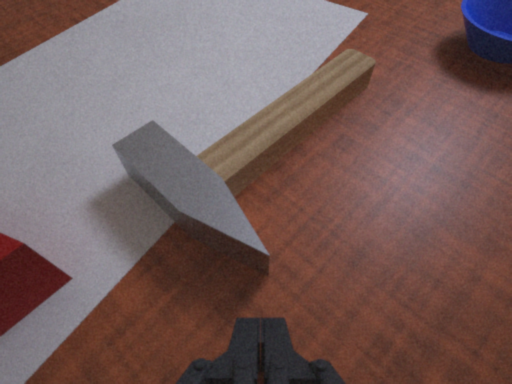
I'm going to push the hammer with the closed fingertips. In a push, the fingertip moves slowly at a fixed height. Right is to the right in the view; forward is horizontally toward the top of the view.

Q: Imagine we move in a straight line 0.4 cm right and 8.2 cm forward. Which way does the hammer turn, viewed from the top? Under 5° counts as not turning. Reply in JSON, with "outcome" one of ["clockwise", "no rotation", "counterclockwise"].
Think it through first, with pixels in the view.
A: The push goes from [260, 331] to [266, 183].
In the view, it goes mostly up.
The center of mass is at [195, 181]. Projected to the push's height, it's at [196, 185].
The push's line passes right of the center of mass.
Pushing up, right of the center of mass, turns it counterclockwise.
Answer: {"outcome": "counterclockwise"}
